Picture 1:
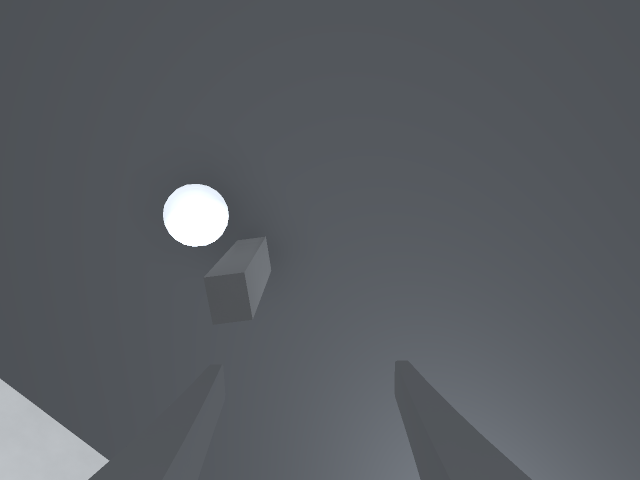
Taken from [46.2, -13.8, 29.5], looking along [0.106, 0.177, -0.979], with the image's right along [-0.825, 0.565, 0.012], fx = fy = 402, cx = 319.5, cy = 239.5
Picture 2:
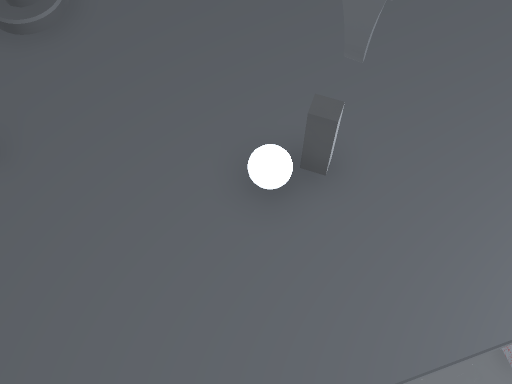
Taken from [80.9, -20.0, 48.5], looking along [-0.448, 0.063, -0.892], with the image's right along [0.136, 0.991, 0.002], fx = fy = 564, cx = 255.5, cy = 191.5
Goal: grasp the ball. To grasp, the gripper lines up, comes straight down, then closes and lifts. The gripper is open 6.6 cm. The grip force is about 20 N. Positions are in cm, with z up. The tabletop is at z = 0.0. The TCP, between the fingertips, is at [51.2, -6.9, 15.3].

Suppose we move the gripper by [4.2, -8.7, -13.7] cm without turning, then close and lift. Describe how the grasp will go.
It's held firmly, and lifts cleanly.
